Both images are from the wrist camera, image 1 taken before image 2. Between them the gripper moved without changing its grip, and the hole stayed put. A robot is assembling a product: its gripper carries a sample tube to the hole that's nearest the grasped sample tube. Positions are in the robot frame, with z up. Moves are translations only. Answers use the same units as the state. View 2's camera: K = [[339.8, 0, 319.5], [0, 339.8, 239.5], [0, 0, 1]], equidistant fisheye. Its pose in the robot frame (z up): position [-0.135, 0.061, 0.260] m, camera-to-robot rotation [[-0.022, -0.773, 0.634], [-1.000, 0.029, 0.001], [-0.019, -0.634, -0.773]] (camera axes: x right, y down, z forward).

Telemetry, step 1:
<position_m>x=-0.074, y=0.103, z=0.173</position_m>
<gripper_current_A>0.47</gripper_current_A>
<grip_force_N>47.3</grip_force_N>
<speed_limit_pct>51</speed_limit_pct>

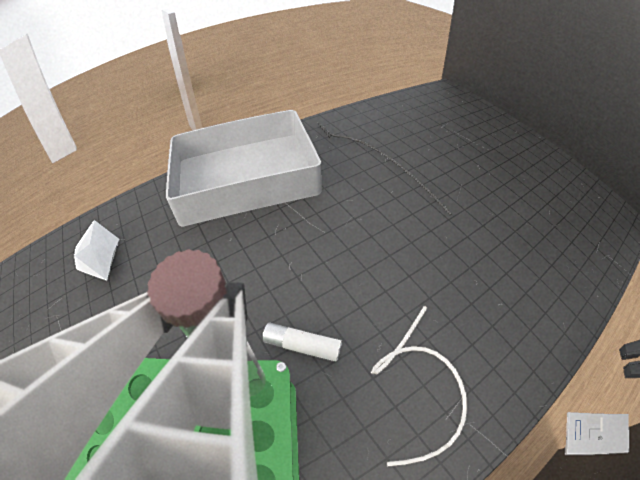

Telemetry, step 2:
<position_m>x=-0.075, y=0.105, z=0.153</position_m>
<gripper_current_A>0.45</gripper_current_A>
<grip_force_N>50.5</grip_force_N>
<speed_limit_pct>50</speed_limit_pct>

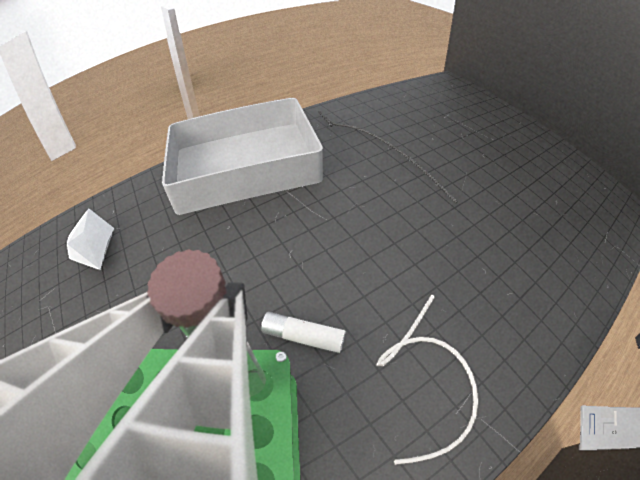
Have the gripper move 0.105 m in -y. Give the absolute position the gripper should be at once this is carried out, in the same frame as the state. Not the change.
x=-0.075, y=0.000, z=0.153
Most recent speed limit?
50%
